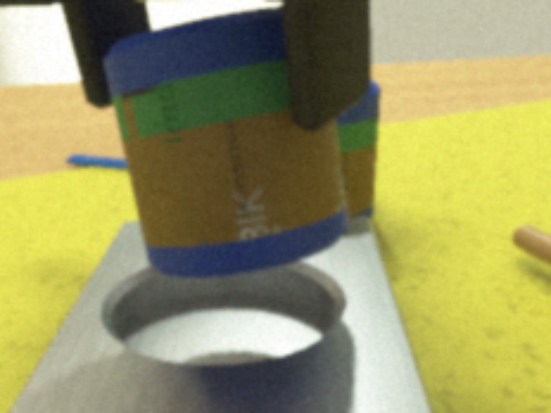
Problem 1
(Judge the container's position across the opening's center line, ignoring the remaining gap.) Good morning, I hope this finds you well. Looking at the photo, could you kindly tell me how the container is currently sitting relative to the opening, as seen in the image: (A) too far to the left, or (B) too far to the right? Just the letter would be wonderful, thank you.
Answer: B
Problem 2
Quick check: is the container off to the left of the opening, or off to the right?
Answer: It's off to the right.
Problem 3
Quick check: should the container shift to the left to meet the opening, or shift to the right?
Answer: It should shift to the left.
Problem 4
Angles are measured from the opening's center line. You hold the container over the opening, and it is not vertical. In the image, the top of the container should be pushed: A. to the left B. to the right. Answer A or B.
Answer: B
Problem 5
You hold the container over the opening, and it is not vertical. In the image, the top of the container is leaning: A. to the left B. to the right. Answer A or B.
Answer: A
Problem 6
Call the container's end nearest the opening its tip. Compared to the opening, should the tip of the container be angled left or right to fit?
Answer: Left.
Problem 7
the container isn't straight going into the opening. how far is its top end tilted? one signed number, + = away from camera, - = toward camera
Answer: +11°
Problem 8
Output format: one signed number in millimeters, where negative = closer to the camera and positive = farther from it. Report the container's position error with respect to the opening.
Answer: -2
